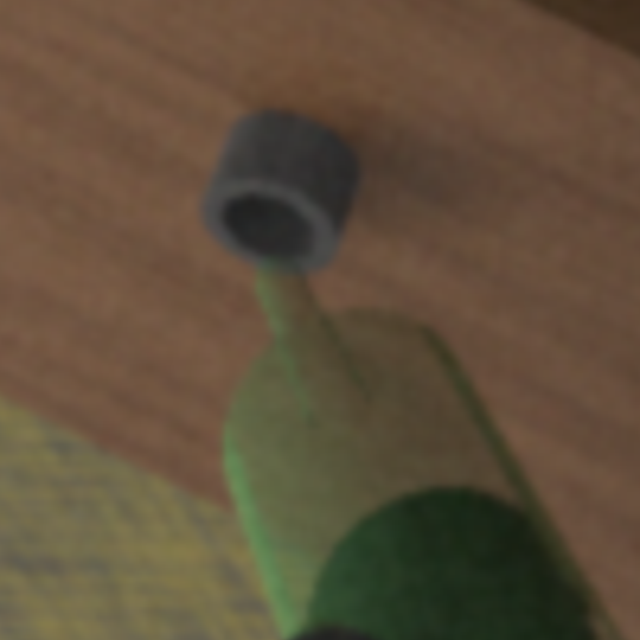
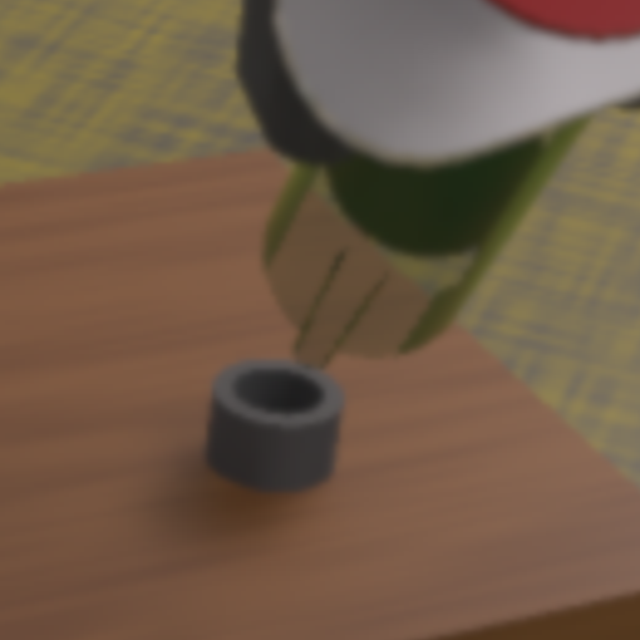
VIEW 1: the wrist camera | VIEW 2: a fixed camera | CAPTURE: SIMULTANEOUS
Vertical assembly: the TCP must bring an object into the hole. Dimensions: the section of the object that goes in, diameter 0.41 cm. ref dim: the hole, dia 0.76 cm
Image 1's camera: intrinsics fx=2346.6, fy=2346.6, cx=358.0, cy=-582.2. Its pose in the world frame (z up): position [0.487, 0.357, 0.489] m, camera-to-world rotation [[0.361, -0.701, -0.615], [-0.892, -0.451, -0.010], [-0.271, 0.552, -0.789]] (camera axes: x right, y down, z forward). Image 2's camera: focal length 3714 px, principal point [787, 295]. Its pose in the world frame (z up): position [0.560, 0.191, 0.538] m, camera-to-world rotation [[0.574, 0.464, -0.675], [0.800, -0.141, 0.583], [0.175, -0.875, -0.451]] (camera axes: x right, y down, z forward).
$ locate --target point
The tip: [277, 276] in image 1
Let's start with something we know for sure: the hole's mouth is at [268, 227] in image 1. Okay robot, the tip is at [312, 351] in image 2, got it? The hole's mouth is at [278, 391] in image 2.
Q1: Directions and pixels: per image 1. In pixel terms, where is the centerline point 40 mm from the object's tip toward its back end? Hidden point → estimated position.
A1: [425, 594]
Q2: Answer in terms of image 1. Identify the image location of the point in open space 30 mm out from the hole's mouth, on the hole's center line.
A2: [129, 609]
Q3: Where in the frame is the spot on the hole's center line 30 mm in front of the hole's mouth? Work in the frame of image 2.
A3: [322, 61]
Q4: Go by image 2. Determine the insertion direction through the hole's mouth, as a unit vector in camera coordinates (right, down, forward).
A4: [-0.18, 0.87, 0.45]
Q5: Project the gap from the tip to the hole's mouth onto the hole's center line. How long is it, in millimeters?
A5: 7 mm
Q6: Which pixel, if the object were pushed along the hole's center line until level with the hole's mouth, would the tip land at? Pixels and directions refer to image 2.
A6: [302, 426]
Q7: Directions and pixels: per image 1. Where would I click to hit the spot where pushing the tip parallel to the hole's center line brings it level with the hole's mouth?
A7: [306, 195]
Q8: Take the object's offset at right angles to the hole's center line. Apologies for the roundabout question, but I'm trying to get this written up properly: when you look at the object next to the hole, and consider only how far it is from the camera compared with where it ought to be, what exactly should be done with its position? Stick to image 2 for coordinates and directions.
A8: Move it farther from the camera
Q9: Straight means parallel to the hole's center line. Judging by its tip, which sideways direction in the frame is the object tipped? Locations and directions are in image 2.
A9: Left
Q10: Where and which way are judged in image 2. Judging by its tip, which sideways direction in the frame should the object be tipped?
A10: Right
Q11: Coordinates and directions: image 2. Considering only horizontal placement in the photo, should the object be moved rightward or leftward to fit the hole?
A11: It should be moved leftward.
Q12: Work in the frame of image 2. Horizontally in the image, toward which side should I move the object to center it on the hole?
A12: The left.
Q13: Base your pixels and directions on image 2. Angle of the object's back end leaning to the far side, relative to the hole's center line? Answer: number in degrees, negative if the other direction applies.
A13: -41
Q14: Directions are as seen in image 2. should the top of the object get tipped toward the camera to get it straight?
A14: no
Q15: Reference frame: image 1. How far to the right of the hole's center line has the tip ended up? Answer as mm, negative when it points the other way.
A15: 2
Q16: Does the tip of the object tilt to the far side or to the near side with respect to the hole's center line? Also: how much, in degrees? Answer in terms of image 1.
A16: far side, 38°
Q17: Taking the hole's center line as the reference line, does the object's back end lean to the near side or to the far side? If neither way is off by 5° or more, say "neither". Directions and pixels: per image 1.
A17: near side
